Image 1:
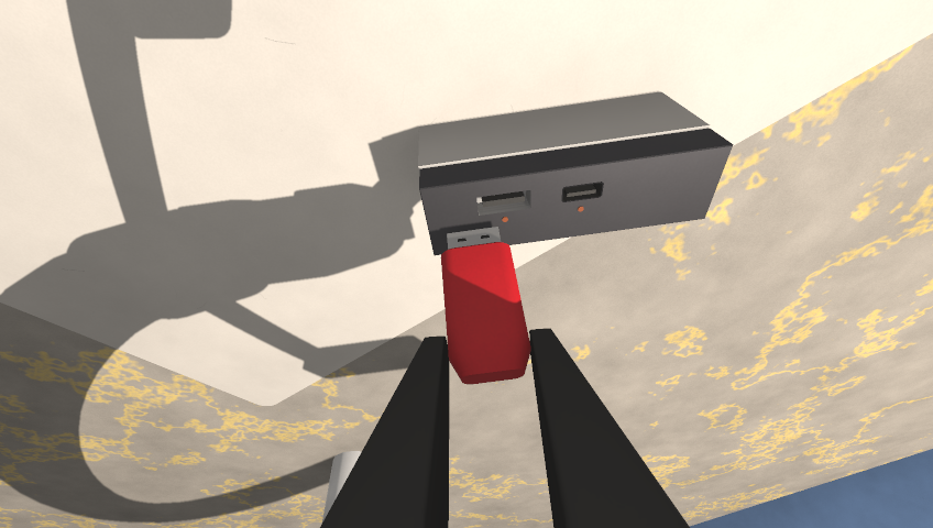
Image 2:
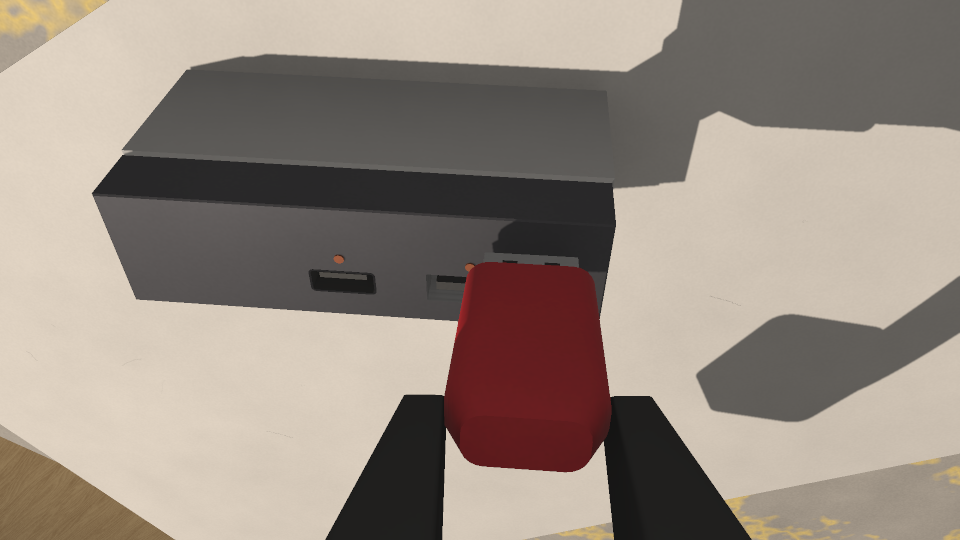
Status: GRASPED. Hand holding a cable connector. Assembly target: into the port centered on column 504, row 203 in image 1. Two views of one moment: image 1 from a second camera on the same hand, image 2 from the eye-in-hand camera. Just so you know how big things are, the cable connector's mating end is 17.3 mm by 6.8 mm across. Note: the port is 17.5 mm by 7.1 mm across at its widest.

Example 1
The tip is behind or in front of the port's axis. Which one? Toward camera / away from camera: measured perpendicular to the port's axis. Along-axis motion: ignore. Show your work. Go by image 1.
Image 1: tip at x=473, y=235, port at x=504, y=203
Image 2: tip at x=530, y=270, port at x=470, y=290
Let g be the gap along the axis, d the offset away from image 1's camera, and s the offset to the right in image 1
s ≈ -12.4 mm
In image 1 it looks 7.5 mm out along the axis: 0.55 g + 0.83 d + 0.07 s = 7.5
In image 2 it looks -5.1 mm out along the axis: 0.69 g - 0.71 d + 0.14 s = -5.1
Solving: g = 3.3 mm, d = 7.9 mm
So: behind
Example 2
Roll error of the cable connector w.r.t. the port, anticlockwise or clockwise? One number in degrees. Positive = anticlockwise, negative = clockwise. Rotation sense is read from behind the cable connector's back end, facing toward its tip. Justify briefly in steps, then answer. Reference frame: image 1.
Across its tip, its midline runs from x=447, y=239 to x=498, y=232
Matched to the port, that would run from x=447, y=239 to x=498, y=232
So it's rolled about 0°
So: 0
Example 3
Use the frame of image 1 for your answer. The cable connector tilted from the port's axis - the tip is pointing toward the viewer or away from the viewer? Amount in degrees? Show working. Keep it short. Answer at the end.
If it were straight, the cable connector would be seen about 37° from end-on
It's seen about 52° from end-on
Its back end leans 52 - 37 = 15° away from the viewer, so its tip points toward the viewer
So: toward, 15°
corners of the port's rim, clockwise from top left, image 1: x=476, y=197, x=530, y=189, x=530, y=208, x=478, y=215
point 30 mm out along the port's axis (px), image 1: x=521, y=263
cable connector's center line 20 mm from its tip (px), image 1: x=480, y=286
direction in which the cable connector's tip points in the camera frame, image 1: [-0.10, -0.83, 0.55]
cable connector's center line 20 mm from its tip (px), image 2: x=528, y=327
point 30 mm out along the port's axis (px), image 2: x=454, y=412
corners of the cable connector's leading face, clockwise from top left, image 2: x=484, y=251, x=578, y=256, x=575, y=289, x=483, y=283
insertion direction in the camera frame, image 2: [0.08, -0.67, 0.74]
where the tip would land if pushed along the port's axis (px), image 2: x=530, y=259
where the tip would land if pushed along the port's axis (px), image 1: x=472, y=230
